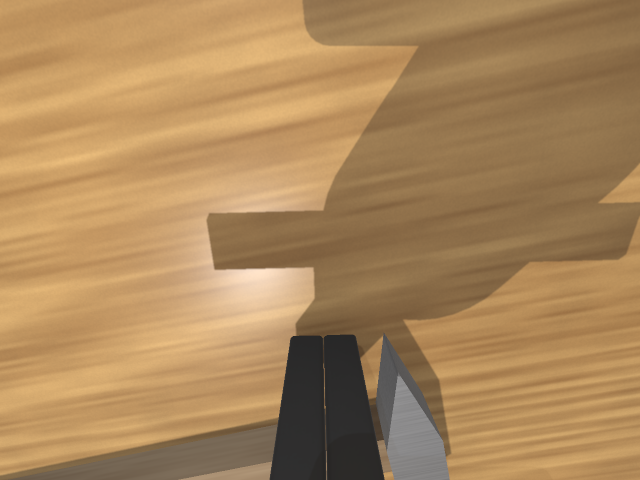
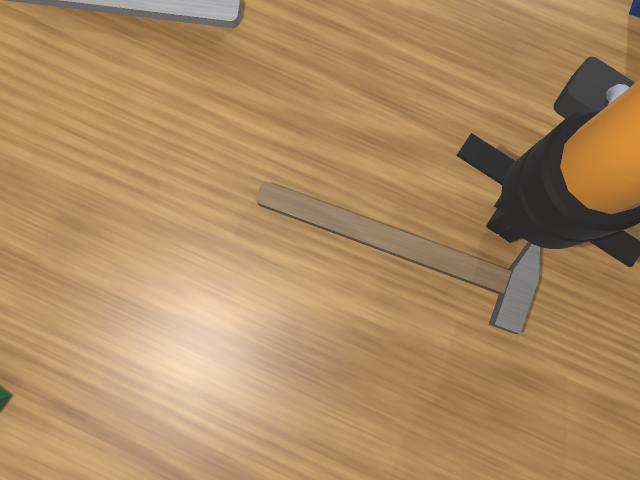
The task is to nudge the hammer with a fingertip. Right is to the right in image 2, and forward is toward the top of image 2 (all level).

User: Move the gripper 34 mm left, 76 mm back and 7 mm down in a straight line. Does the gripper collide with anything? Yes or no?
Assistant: Yes
